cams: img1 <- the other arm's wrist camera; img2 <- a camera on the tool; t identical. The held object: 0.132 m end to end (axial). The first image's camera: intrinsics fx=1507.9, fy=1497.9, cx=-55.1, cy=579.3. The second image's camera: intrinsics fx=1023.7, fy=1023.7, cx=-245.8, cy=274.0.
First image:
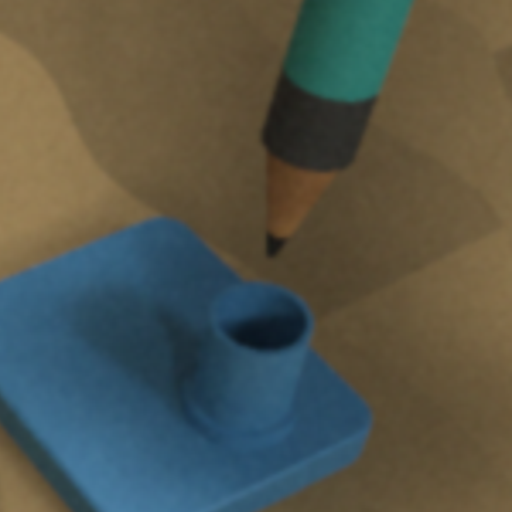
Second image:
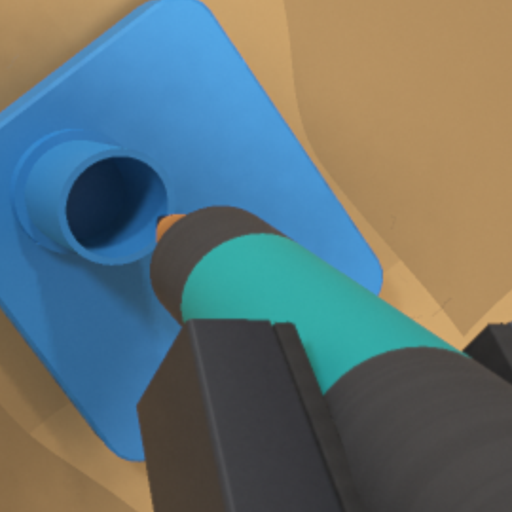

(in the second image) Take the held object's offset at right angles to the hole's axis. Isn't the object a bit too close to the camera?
No
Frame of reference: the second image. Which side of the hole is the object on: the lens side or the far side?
the far side
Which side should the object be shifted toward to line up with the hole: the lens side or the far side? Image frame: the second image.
the lens side
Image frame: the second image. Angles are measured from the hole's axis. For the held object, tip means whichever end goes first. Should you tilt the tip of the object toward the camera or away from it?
toward
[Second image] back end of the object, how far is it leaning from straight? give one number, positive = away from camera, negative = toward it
-3°
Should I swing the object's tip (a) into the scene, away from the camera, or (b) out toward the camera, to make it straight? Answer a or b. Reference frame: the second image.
b
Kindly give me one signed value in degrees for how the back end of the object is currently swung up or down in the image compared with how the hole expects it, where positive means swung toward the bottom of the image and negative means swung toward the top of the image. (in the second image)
+8°
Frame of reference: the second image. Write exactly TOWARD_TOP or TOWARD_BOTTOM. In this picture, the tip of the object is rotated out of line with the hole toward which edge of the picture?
TOWARD_TOP
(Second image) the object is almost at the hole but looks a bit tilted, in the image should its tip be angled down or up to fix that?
its tip should be angled down.
